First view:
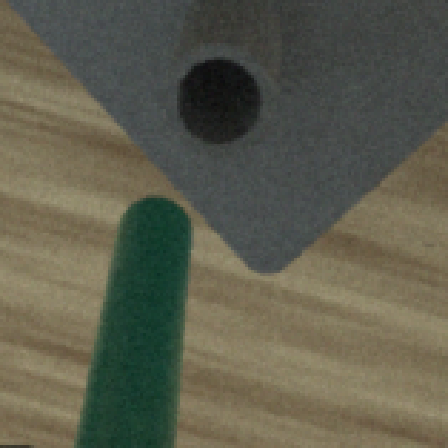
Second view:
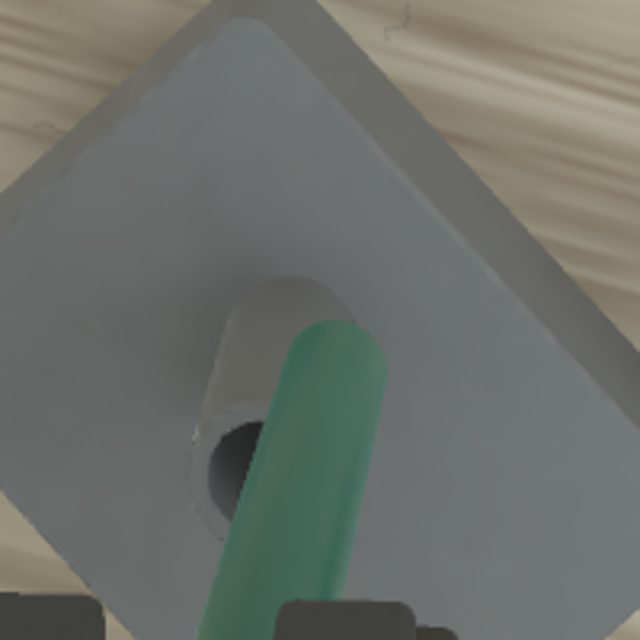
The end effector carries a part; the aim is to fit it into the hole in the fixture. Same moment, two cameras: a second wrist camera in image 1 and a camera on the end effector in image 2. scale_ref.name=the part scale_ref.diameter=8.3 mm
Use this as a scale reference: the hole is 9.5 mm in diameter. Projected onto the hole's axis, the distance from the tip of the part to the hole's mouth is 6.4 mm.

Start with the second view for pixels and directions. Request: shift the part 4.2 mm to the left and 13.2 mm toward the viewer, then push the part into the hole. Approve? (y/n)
No. That move goes the wrong way. Swing the part's back end 2.9 deg to the right, pivoting on its tip. Shift the part 4.2 mm to the left and 13.2 mm away from the viewer. Then push it straight in.
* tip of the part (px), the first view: [154, 234]
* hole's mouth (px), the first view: [218, 102]
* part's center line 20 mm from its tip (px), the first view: [141, 331]
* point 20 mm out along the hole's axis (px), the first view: [204, 172]
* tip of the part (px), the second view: [335, 371]
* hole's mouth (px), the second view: [263, 479]
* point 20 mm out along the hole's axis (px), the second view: [233, 623]
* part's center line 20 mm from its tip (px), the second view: [301, 501]
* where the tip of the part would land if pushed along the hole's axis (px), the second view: [341, 335]
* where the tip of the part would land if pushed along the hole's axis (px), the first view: [161, 209]

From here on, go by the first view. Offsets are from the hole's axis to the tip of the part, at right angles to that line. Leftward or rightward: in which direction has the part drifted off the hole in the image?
Leftward

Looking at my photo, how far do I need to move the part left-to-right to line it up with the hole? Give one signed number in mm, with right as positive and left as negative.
+3.6 mm
